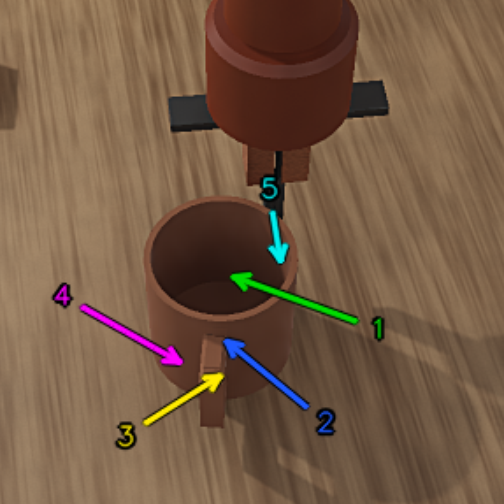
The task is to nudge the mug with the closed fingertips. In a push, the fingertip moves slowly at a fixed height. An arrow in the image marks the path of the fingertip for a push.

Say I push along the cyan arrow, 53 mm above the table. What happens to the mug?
It slides, and turns clockwise by about 15° (seen from above).
